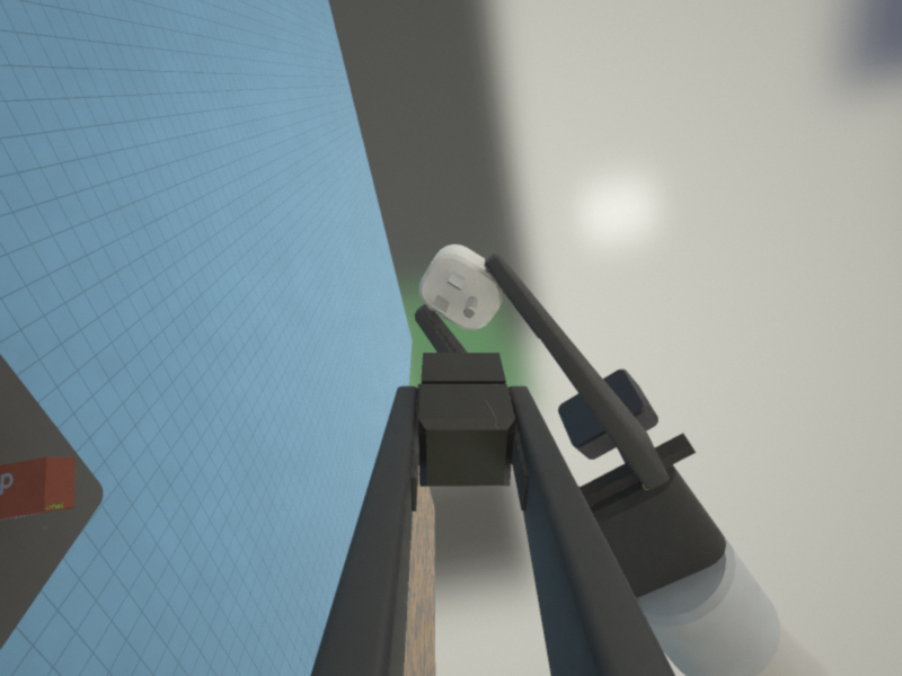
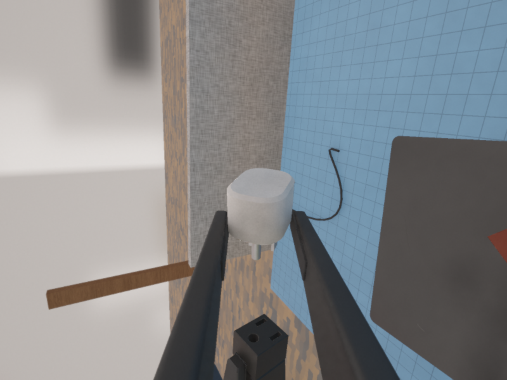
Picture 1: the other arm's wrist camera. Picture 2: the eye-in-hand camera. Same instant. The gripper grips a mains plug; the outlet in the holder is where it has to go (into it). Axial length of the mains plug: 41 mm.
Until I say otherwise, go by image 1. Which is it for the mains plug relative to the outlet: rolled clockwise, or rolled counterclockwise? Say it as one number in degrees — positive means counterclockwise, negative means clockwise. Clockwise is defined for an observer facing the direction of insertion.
30
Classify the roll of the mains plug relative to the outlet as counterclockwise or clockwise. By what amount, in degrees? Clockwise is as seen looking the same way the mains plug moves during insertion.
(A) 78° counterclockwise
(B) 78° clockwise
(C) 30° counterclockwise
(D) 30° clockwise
C
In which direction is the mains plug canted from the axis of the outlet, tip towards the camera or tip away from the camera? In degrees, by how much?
Towards, 5°
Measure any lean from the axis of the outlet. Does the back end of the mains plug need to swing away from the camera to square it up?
No
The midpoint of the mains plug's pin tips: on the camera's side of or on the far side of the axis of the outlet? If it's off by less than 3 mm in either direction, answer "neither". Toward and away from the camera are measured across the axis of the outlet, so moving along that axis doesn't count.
Camera's side
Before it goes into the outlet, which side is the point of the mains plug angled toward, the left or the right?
It's angled toward the left.
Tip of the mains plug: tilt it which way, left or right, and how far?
7° to the right
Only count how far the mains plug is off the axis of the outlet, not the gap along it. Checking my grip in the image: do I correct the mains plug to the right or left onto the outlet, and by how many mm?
Left, 0.9 mm
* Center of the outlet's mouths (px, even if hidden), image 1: (460, 382)
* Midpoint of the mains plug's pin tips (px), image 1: (456, 305)
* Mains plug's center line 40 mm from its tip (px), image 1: (464, 280)
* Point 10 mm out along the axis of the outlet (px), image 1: (459, 367)
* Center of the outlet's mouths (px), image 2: (261, 332)
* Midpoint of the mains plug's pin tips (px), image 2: (259, 251)
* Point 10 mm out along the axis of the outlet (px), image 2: (262, 318)
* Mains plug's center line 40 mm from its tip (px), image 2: (262, 182)
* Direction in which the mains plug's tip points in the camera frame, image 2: [-0.01, 0.90, 0.44]
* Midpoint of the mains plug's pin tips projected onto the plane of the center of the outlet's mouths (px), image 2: (253, 325)
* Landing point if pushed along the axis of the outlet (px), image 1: (461, 364)
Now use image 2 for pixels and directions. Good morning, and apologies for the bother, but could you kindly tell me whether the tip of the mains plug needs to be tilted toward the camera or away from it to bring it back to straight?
Toward
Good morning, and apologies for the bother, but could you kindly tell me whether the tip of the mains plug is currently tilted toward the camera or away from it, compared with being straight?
Away
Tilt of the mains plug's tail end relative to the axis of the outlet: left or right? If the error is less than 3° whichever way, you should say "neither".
neither
